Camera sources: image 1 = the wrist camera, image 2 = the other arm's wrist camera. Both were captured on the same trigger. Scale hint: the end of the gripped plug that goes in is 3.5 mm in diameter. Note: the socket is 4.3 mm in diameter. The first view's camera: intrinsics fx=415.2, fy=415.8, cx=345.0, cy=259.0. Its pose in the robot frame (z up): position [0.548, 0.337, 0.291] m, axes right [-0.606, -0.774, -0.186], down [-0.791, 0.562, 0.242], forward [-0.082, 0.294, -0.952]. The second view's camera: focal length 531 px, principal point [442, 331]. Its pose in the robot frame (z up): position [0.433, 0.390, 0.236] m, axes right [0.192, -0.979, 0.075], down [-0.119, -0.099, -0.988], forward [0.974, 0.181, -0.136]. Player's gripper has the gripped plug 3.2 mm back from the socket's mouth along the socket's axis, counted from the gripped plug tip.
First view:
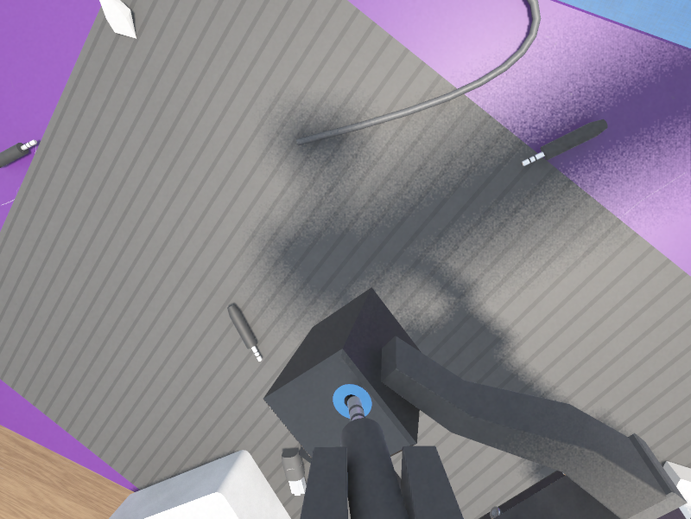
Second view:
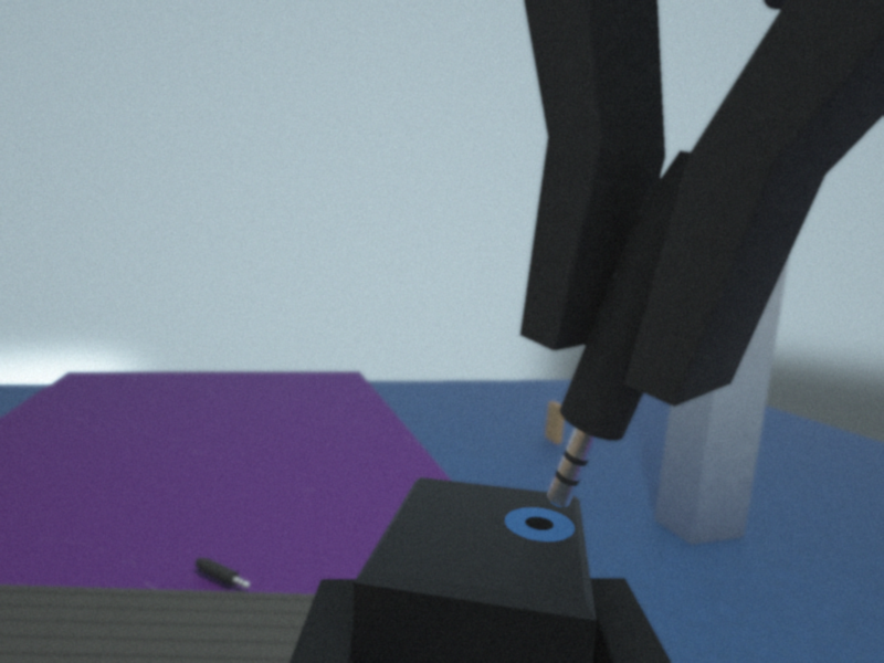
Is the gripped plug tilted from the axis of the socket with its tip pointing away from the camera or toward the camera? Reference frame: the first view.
Away
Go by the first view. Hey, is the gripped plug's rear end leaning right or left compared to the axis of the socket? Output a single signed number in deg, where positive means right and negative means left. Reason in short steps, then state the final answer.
Tip at [354, 401]
30 mm back along its center line: [374, 494]
If it were straight, that would be at [321, 499]
The difference has a component of 48.7 px right
At about 5.72 px/mm, that's 48.7 / 5.72 = 8.5 mm
Its rear end leans asin(8.5 / 30) = 16° that way, so its tip points left
=> 16
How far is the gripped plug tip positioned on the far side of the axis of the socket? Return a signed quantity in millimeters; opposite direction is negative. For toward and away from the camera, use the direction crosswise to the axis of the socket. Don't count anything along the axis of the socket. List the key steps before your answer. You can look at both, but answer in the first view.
The first view: tip at [354, 401], socket at [352, 401]
The second view: tip at [556, 501], socket at [539, 523]
Let g be the gap along the axis, d the offset away from the first view's camera, and s the offset to the right in the first view
s ≈ 0.4 mm
In the first view it looks -0.2 mm out along the axis: 0.59 g + 0.81 d = -0.2
In the second view it looks 3.4 mm out along the axis: 0.89 g - 0.27 d - 0.36 s = 3.4
Solving: g = 3.2 mm, d = -2.6 mm
=> -2.6
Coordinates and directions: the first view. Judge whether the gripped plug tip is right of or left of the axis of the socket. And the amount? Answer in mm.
Right, 0.4 mm
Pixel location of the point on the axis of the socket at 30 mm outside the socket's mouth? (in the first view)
[320, 495]
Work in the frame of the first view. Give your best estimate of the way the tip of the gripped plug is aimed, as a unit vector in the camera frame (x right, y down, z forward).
[-0.10, -0.22, 0.97]
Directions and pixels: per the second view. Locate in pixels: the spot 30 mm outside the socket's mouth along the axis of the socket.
[552, 322]
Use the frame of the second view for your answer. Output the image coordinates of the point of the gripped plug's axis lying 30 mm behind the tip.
[636, 317]
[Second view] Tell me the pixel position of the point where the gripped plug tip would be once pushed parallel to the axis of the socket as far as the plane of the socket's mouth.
[555, 521]
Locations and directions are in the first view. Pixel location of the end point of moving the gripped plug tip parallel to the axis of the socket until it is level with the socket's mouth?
[356, 394]
